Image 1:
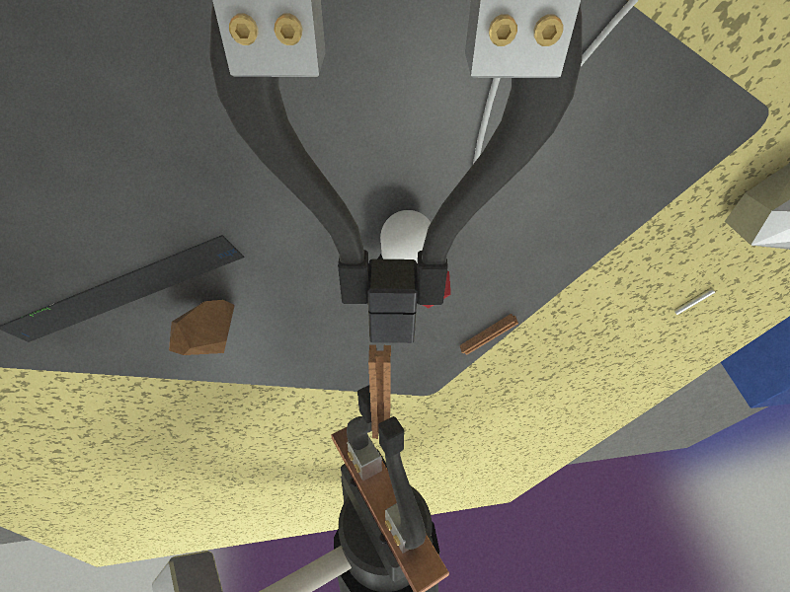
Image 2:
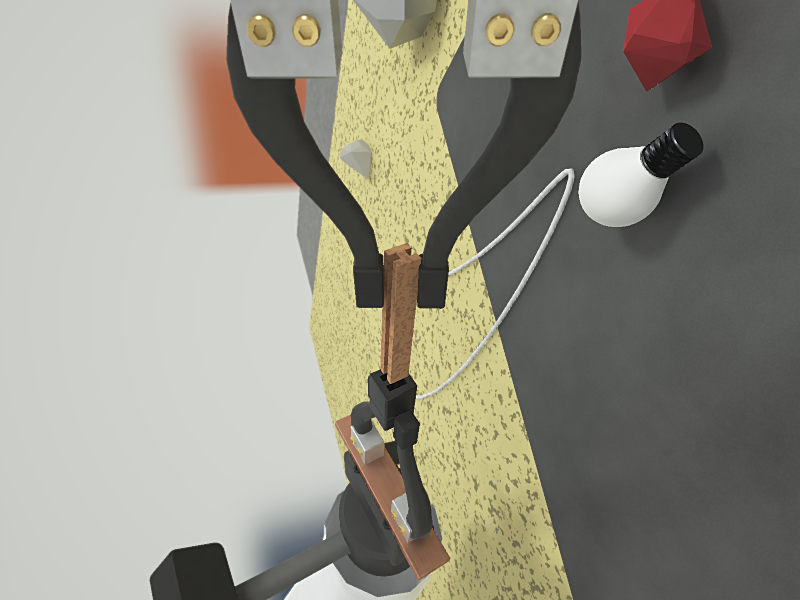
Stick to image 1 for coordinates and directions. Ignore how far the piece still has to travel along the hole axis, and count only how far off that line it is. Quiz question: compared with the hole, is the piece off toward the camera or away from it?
Toward it

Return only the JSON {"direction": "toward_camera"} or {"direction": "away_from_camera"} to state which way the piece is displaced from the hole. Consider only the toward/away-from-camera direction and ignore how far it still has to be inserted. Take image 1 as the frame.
{"direction": "toward_camera"}

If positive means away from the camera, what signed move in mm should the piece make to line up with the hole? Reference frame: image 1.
+2.4 mm

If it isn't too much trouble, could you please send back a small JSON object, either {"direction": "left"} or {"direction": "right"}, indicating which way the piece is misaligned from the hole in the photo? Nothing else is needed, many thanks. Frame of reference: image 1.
{"direction": "left"}

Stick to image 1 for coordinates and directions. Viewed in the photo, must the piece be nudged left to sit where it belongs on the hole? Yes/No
No

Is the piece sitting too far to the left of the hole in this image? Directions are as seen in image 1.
Yes
